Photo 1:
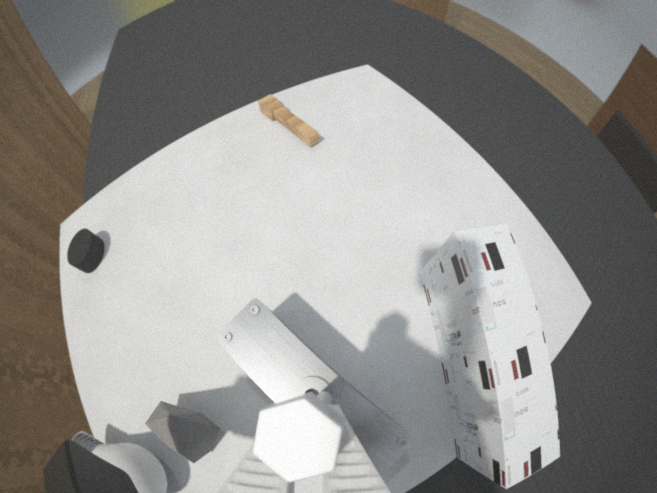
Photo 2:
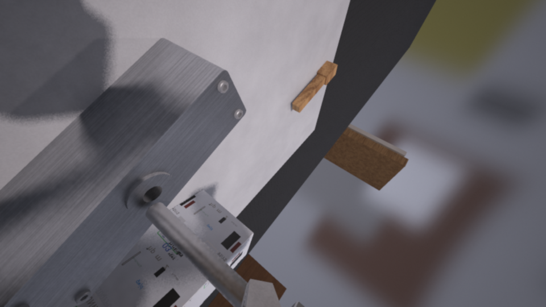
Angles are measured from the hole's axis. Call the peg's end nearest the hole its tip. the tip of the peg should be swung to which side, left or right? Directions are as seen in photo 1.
left

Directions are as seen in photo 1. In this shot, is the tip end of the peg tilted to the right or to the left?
It's tilted to the right.

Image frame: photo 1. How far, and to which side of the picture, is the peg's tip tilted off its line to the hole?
2° to the right

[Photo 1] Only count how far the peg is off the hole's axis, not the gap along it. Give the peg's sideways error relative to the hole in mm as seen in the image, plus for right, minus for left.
+6.2 mm

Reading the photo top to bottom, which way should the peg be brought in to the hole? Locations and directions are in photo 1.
Toward the top
